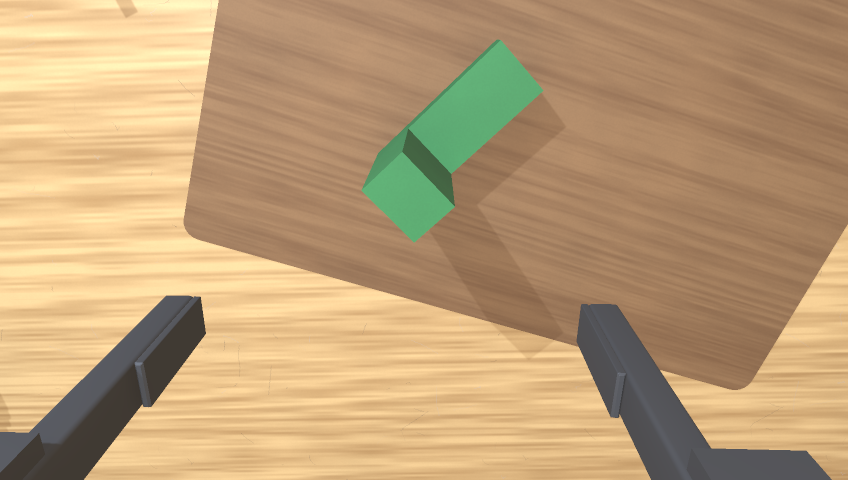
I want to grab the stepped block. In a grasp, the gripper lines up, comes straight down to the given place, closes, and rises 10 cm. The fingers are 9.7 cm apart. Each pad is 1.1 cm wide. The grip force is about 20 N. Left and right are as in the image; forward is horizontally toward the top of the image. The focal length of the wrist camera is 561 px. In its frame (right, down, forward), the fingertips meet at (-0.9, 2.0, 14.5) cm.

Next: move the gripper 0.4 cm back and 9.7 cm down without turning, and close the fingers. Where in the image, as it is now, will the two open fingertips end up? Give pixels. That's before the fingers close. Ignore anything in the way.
(292, 213) and (521, 217)

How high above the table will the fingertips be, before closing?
4.0 cm

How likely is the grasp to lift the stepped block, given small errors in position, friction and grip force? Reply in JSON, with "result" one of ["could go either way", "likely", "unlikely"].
{"result": "unlikely"}
